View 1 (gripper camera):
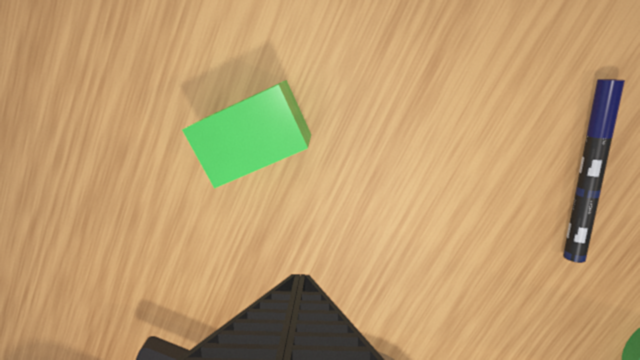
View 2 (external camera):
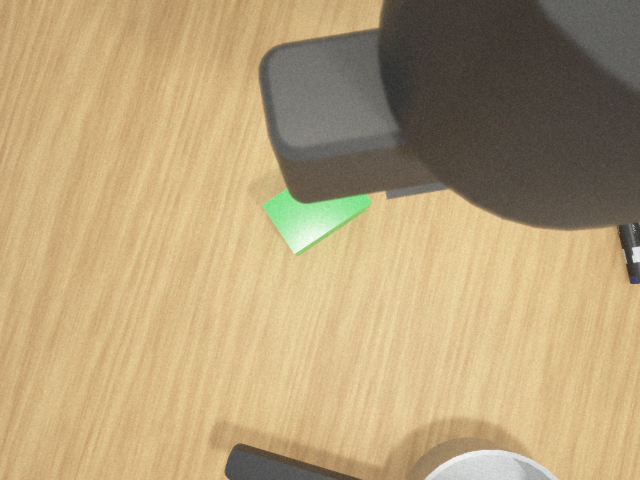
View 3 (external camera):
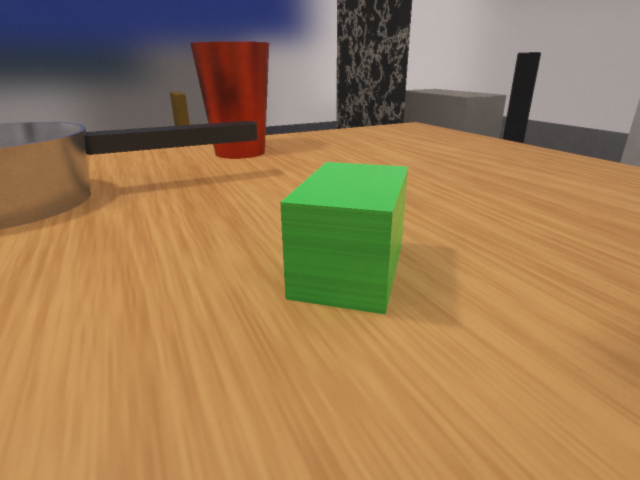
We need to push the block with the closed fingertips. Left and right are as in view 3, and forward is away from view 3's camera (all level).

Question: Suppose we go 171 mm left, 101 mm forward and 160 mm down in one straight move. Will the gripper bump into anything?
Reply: Yes
